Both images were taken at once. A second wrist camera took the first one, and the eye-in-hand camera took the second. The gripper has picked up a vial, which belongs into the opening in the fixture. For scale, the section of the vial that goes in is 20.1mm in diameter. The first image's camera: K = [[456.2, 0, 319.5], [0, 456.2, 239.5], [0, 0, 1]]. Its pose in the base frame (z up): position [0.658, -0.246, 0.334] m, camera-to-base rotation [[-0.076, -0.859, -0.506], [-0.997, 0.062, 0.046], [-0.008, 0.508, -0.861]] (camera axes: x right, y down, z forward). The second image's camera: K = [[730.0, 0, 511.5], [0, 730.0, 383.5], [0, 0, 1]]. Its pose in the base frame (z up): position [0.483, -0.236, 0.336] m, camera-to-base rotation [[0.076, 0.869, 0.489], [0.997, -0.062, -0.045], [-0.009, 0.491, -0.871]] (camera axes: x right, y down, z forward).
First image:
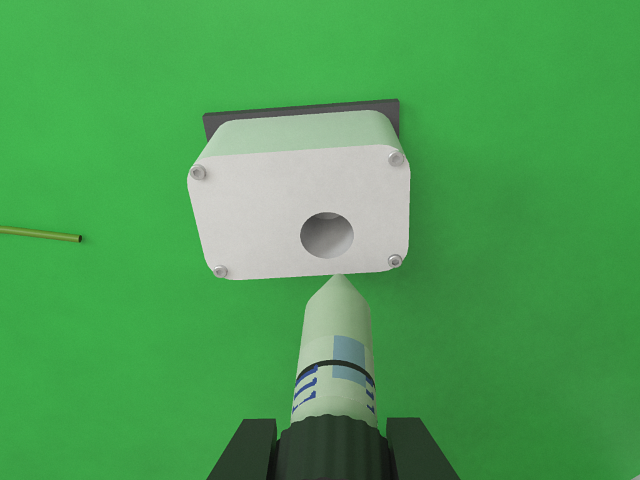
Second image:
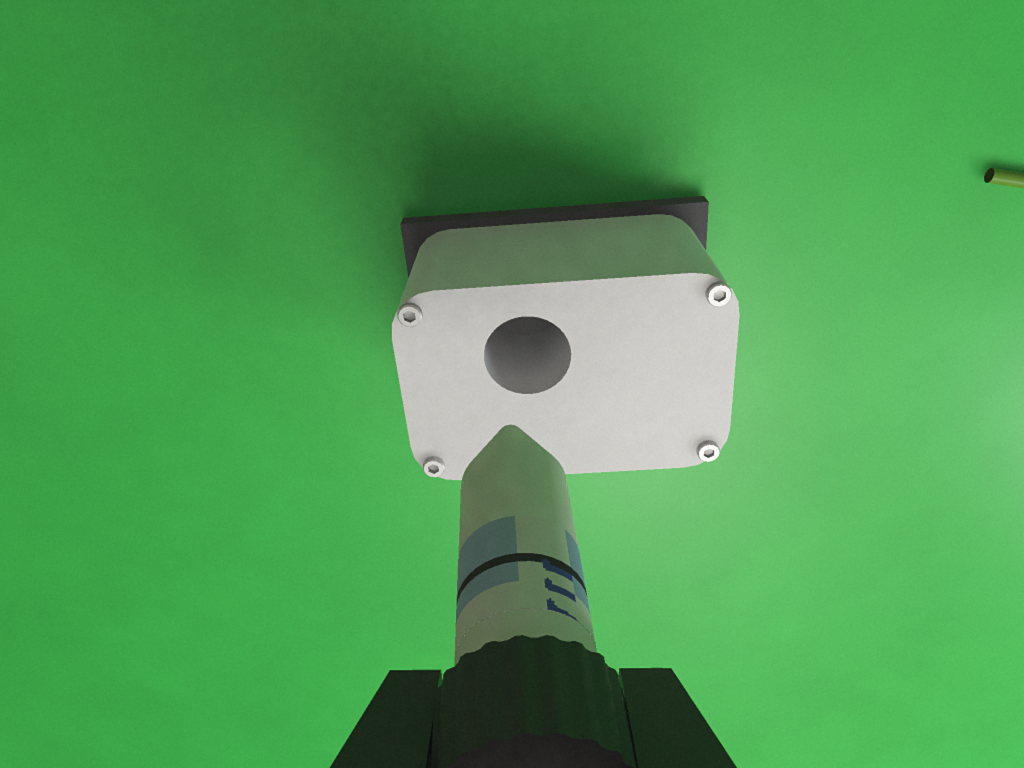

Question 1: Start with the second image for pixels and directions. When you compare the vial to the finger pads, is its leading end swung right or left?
Left

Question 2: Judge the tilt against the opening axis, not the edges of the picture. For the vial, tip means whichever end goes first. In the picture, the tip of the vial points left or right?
left

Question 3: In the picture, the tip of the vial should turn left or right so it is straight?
right

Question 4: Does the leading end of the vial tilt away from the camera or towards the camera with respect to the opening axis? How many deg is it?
0°

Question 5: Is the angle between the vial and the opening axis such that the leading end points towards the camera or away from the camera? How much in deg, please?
0°

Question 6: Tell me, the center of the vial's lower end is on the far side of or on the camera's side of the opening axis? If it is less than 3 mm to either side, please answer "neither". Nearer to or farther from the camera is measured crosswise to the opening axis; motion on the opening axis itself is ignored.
neither

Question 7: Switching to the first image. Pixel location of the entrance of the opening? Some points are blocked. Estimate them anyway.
(326, 236)

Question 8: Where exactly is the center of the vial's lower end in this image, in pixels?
(338, 279)

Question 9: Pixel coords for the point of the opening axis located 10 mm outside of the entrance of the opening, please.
(327, 249)

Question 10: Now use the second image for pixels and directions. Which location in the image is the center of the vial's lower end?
(510, 434)

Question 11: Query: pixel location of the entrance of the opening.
(527, 356)

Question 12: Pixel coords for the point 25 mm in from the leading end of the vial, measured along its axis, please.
(515, 510)

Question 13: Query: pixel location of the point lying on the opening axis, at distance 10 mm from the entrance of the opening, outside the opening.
(527, 375)

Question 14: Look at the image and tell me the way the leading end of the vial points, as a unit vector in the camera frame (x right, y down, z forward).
[-0.04, -0.49, 0.87]

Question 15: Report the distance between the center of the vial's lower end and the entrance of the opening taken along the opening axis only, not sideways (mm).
32.6

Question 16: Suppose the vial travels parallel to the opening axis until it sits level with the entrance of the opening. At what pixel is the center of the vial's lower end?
(511, 362)

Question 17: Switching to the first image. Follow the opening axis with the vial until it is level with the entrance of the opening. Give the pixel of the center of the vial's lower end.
(336, 232)

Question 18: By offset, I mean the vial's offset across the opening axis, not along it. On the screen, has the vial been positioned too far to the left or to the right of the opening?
It has been positioned too far to the right.

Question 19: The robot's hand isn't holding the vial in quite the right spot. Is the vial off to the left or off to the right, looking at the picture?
It's off to the right.
